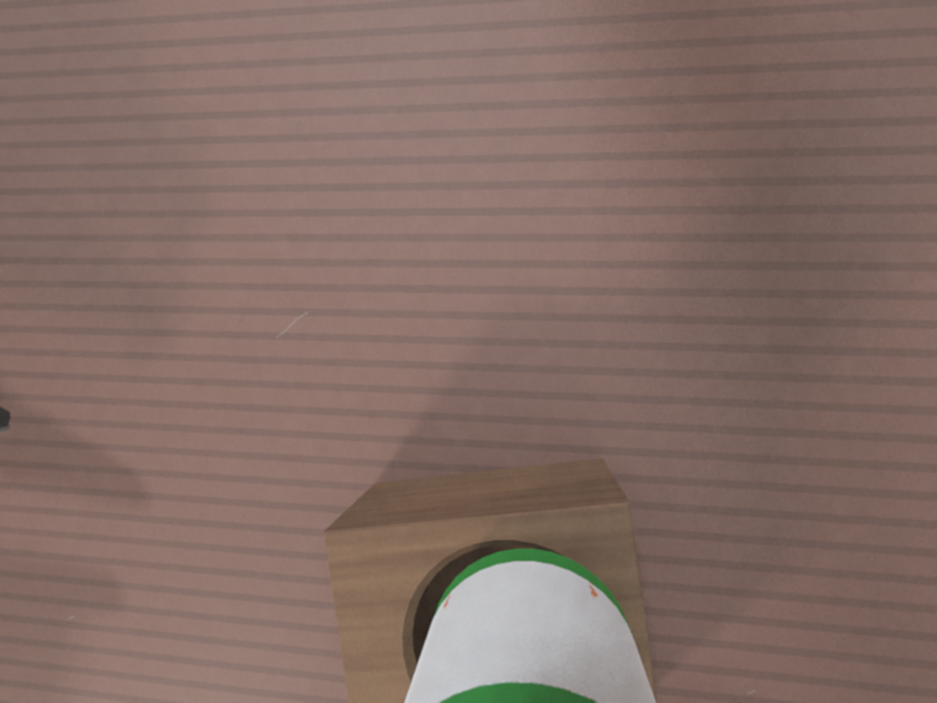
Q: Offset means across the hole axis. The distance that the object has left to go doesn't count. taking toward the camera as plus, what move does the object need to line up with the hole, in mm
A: -3.8 mm
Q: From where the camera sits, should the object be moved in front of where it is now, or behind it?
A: behind
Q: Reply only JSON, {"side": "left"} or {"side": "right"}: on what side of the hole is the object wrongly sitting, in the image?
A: {"side": "right"}
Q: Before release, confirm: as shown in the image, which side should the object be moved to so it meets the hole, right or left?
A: Left
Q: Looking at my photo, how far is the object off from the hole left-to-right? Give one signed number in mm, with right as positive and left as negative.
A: +4.4 mm
